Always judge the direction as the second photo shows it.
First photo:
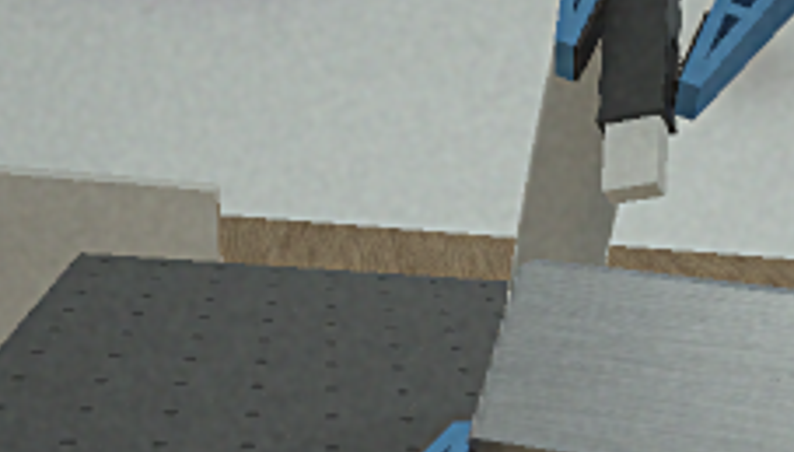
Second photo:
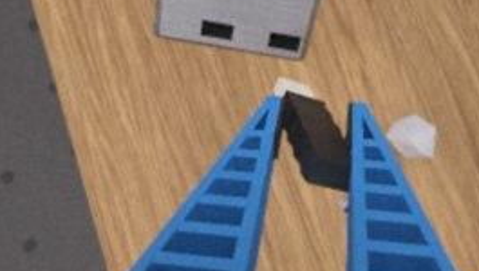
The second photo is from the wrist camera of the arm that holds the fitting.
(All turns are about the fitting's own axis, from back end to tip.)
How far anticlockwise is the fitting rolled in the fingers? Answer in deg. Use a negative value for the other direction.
-22
